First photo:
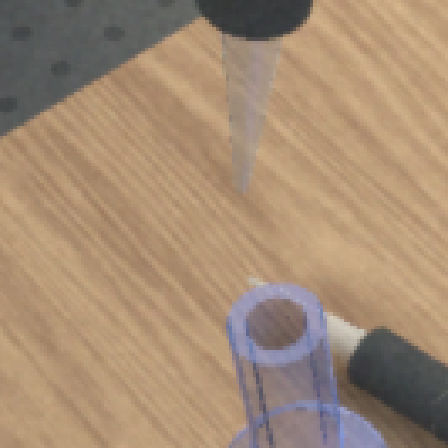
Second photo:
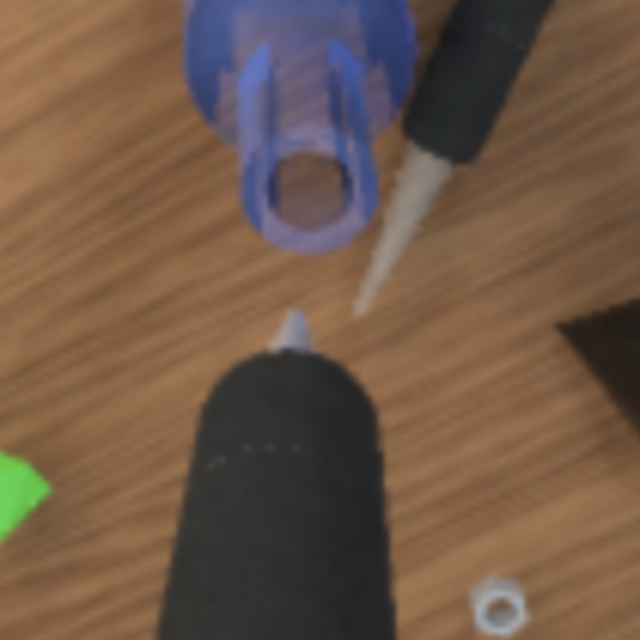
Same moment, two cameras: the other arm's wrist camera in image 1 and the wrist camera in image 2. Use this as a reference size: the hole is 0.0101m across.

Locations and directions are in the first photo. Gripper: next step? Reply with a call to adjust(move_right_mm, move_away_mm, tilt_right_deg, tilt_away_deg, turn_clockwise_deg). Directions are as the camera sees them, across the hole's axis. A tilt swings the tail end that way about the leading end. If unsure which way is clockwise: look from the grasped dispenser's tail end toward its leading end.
adjust(1.2, -2.4, -10, -2, 0)
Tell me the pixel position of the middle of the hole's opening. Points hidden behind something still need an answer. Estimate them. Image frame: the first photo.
(275, 323)
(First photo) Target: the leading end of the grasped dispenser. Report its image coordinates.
(241, 189)
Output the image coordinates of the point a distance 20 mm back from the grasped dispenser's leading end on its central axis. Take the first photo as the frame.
(248, 90)
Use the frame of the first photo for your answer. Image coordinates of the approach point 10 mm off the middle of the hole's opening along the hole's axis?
(268, 286)
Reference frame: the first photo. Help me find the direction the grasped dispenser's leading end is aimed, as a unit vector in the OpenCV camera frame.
[-0.12, 0.59, 0.80]
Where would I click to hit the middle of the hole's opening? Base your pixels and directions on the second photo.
(309, 190)
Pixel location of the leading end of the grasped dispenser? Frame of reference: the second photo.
(295, 318)
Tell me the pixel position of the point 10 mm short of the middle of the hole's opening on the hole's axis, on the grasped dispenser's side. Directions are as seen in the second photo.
(312, 224)
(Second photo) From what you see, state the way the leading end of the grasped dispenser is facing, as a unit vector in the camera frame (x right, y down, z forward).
[0.06, -0.16, 0.99]
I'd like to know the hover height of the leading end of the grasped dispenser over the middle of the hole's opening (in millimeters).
31.4
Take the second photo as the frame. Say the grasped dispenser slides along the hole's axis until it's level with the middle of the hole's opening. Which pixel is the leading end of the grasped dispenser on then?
(289, 201)
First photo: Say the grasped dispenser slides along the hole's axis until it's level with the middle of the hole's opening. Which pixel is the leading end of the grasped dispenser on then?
(265, 312)
